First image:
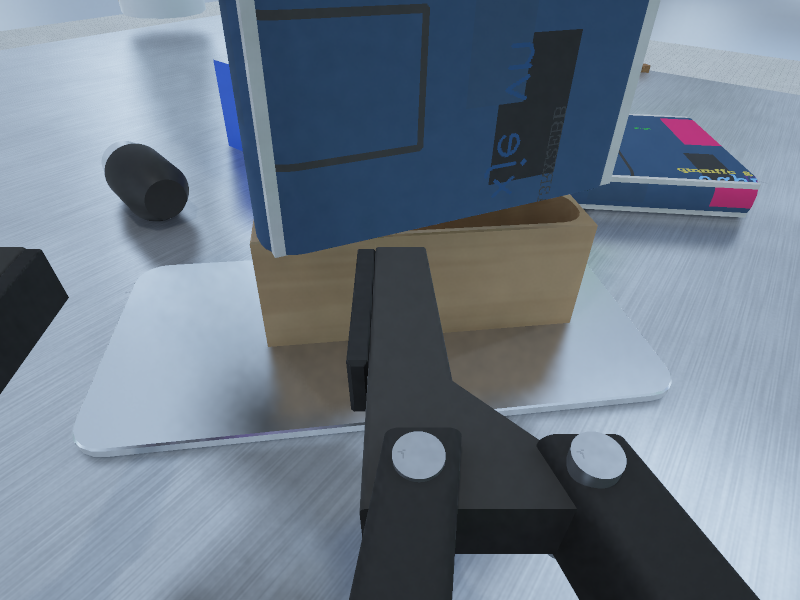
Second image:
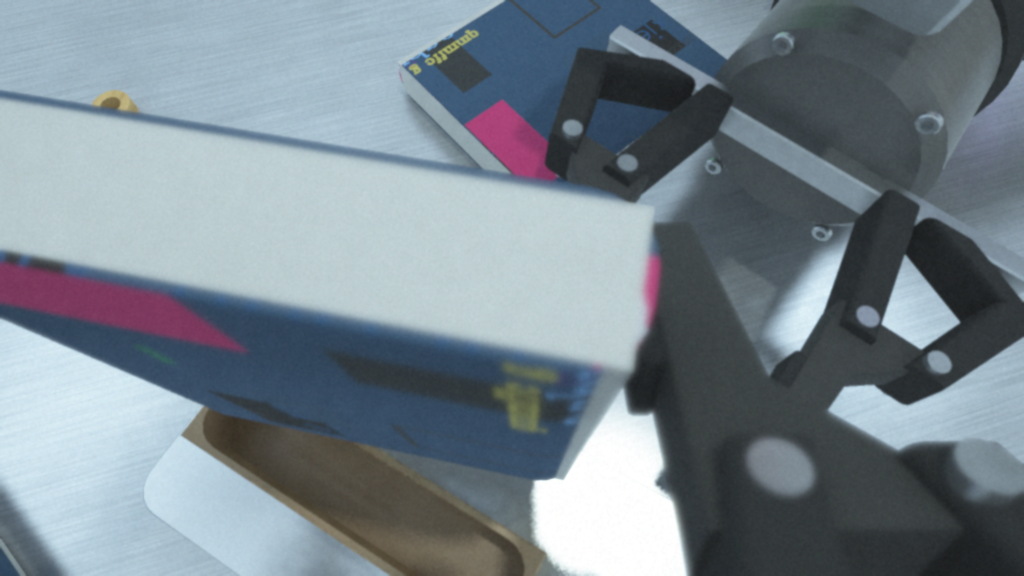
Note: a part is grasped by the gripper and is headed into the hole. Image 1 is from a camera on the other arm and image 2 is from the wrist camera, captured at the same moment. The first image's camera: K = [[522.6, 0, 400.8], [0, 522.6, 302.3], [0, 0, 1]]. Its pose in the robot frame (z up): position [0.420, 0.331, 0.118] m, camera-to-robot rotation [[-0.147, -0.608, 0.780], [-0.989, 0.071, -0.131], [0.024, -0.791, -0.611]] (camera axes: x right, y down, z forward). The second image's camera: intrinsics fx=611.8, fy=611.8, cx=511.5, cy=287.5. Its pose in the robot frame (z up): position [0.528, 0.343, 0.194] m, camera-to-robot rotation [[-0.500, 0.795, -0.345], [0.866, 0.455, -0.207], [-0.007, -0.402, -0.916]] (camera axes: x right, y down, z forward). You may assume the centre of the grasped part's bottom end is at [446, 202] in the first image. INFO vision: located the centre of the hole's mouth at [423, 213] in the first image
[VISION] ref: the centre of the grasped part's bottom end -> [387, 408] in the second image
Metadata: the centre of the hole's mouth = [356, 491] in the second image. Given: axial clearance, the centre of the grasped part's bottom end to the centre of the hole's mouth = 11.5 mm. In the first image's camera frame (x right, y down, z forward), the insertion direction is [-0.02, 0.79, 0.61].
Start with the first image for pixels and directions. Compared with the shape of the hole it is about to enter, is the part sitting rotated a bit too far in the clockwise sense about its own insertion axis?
No

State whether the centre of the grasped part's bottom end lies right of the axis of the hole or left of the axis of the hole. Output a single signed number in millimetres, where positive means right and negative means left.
5

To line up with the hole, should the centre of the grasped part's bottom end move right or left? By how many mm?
left, 5 mm

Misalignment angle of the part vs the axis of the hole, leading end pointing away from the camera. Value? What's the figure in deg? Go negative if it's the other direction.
-1

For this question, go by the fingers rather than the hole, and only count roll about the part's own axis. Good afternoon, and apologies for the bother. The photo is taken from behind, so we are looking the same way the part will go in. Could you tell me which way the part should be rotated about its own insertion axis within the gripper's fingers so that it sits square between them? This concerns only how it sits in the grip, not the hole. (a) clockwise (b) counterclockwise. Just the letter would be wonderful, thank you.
b

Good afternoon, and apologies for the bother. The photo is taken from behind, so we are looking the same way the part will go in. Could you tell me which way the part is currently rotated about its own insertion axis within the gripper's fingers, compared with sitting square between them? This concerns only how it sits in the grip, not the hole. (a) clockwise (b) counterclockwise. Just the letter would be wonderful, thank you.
a

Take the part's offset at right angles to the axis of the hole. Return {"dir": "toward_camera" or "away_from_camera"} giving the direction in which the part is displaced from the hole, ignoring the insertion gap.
{"dir": "toward_camera"}

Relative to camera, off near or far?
Near
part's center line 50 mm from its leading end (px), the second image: [308, 331]
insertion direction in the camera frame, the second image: [0.01, 0.40, 0.92]
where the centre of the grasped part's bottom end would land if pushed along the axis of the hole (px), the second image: [397, 420]
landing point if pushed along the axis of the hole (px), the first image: [442, 249]
